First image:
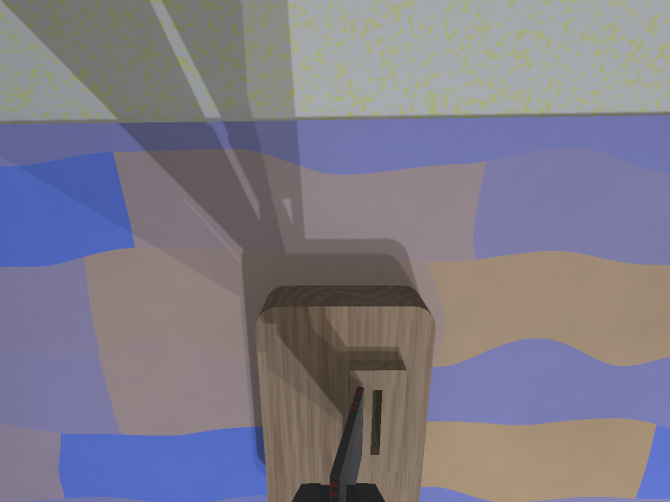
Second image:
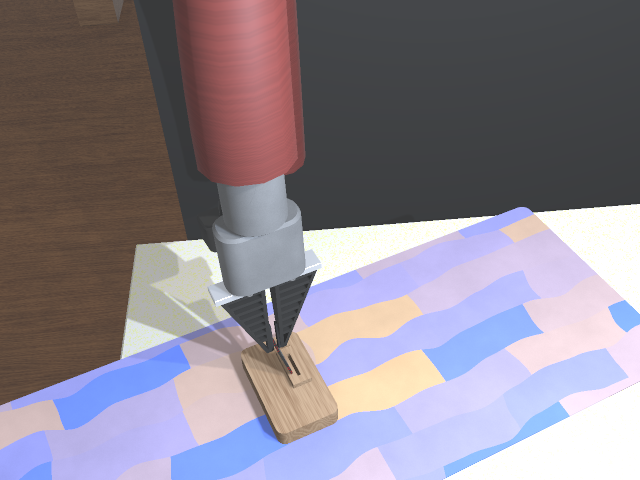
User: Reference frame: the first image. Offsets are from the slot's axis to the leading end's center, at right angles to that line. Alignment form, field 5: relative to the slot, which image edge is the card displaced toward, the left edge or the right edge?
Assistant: Left edge
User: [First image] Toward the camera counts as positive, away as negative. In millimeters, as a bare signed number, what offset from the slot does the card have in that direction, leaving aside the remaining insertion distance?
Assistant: 3
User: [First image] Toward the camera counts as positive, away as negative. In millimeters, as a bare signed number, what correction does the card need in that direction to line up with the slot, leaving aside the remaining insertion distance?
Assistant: -3
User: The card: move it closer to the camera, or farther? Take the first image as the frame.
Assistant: Farther
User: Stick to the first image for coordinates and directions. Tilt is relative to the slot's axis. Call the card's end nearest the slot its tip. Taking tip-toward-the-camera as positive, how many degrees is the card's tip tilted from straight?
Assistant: -6 degrees
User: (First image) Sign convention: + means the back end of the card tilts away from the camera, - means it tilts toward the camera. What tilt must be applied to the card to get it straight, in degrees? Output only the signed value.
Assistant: +6
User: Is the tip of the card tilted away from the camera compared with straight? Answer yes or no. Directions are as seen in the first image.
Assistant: yes
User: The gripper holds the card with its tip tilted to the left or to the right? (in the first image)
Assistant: The tip is tilted to the right.
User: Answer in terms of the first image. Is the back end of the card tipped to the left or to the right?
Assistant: left
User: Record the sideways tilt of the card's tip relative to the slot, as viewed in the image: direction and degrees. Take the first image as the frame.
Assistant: Right, 14°
